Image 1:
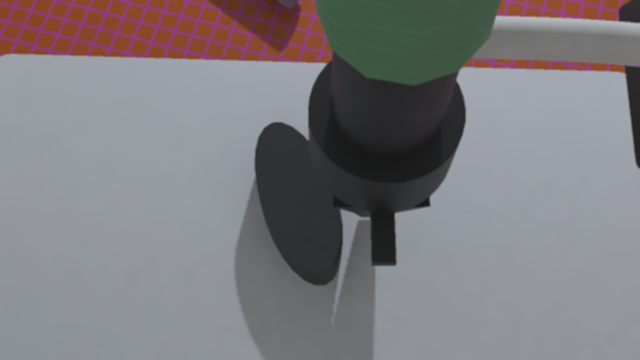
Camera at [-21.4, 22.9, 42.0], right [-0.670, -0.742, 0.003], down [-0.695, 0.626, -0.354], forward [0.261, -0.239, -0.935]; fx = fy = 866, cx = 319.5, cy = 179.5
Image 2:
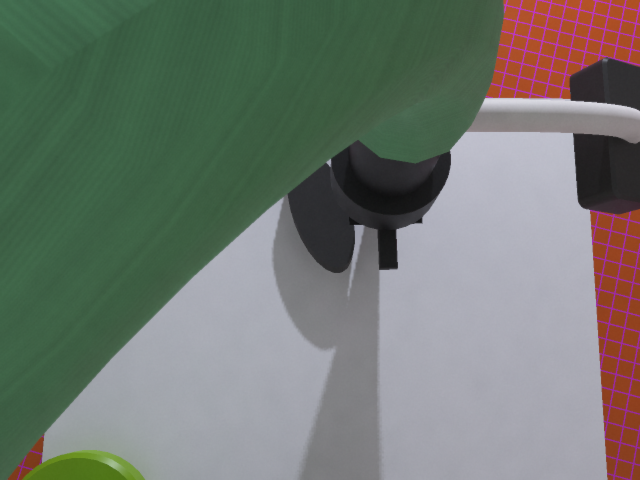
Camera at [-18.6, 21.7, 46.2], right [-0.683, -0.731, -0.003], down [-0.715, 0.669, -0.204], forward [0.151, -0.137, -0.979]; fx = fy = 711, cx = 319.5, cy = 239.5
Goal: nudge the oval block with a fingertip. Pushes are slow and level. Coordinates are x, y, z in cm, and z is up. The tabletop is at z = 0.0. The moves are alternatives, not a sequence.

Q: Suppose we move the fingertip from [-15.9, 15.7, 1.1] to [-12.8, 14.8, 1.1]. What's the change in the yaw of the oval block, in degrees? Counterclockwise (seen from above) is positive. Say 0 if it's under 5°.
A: 0

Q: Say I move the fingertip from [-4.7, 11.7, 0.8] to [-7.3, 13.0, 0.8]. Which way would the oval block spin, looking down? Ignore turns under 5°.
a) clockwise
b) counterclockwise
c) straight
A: c

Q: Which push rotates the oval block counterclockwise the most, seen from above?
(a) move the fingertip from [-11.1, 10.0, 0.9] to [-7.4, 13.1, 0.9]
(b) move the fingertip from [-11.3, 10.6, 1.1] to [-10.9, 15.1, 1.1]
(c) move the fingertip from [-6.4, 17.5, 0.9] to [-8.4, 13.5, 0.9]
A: (a)
